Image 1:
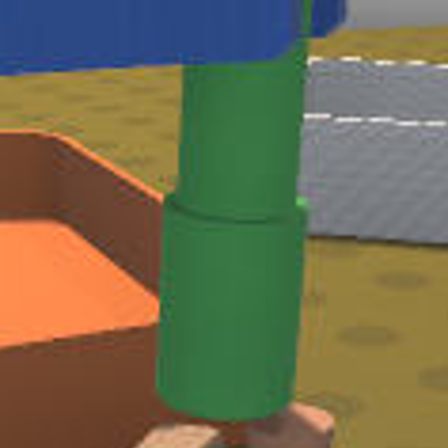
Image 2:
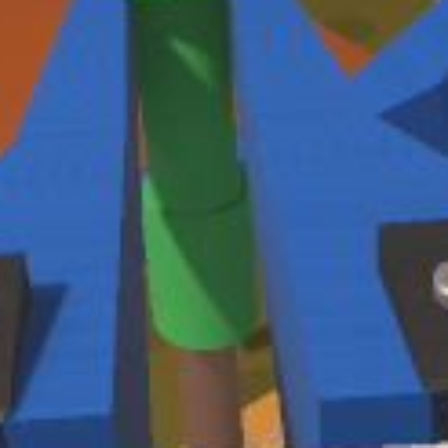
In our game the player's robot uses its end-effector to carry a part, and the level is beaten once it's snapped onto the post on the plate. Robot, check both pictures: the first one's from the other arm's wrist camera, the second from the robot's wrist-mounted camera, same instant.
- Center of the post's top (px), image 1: (291, 420)
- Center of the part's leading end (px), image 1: (224, 393)
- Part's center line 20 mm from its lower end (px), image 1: (234, 227)
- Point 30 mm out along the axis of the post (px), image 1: (293, 165)
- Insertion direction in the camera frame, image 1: [0.01, 0.87, 0.50]
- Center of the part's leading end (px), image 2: (206, 317)
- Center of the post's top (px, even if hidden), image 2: (201, 296)
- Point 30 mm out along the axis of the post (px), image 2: (187, 136)
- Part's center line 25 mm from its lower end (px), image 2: (193, 175)
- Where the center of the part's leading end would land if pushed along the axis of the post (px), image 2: (207, 330)
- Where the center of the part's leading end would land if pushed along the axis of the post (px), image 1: (224, 413)

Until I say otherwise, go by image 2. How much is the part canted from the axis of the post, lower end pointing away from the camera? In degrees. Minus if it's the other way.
-4

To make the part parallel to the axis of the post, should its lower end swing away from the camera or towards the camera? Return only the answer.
Away

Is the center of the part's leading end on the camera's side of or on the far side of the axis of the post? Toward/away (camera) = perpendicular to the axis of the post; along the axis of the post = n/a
Camera's side

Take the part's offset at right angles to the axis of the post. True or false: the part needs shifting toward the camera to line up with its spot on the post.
False

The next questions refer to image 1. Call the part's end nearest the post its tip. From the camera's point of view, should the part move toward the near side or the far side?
Toward the near side.

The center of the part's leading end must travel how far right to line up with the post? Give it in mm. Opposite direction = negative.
8
